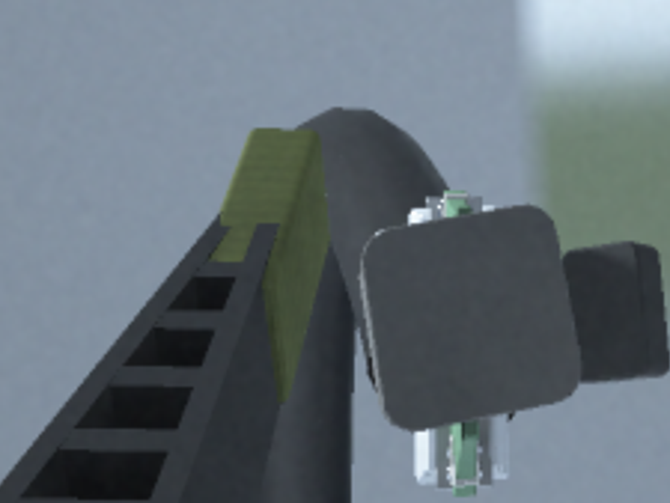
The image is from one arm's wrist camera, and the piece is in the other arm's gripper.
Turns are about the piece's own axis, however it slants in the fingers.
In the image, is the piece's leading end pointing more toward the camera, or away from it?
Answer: toward
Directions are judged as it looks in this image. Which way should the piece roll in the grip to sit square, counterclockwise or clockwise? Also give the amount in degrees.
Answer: clockwise, 8°
